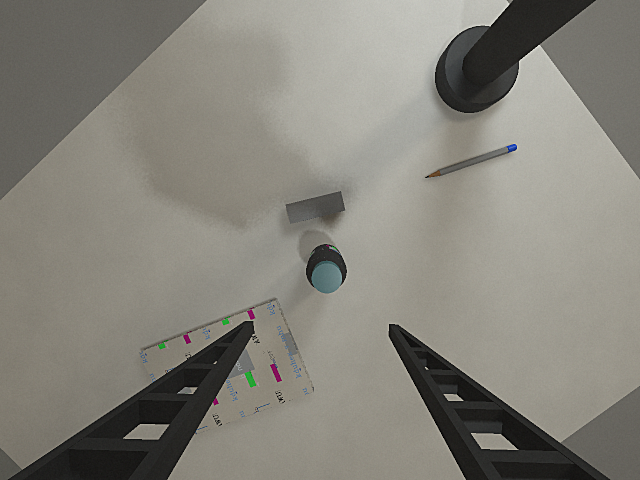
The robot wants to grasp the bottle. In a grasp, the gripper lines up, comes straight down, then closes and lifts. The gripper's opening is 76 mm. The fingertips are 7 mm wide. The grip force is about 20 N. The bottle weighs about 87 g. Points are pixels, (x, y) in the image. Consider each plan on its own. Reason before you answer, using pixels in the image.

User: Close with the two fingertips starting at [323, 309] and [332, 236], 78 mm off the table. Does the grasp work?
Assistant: Way in: clear.
The fingers overlap it by 24 mm from their tips.
Width at the pads: 34 mm
Once gripped, the pads press on it about 30° from head-on.
Weight: about 87 g
Center of mass: [326, 266], 1 mm horizontally from the middle of where it's gripped
The pads can hold that.
Answer: Yes

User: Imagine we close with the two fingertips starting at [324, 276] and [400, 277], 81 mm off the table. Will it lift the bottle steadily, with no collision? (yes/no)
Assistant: Way in: a finger hits the bottle at [324, 284].
Answer: no

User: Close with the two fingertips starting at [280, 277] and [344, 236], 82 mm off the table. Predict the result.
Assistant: Way in: clear.
Between the pads: nothing. They close 3 mm to the side of it.
Answer: The fingers miss it, and close on air.

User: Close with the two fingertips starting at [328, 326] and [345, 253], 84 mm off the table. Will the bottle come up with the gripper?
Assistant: Way in: clear.
The fingers overlap it by 18 mm from their tips.
They meet a corner or a slope.
That's too steep for friction to hold.
Answer: No.

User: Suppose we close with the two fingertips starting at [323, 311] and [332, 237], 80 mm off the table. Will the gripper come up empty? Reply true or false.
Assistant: Way in: clear.
The fingers overlap it by 22 mm from their tips.
Width at the pads: 32 mm
Once gripped, the pads press on it about 30° from head-on.
Weight: about 87 g
Center of mass: [326, 266], 1 mm horizontally from the middle of where it's gripped
The pads can hold that.
Answer: false

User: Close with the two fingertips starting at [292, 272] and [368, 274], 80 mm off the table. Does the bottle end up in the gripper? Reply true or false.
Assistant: Way in: clear.
The fingers overlap it by 22 mm from their tips.
Width at the pads: 32 mm
Once gripped, the pads press on it about 30° from head-on.
Weight: about 87 g
Center of mass: [326, 266], 0 mm horizontally from the middle of where it's gripped
The pads can hold that.
Answer: true

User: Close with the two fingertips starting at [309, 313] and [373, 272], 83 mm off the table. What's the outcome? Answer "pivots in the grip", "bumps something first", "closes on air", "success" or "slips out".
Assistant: Way in: clear.
Between the pads: nothing. They close 6 mm to the side of it.
Answer: closes on air

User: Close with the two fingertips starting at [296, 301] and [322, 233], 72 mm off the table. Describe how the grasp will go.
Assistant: Way in: clear.
The fingers overlap it by 11 mm from their tips.
They meet a corner or a slope.
That's too steep for friction to hold.
Answer: It slips out as the fingers close.
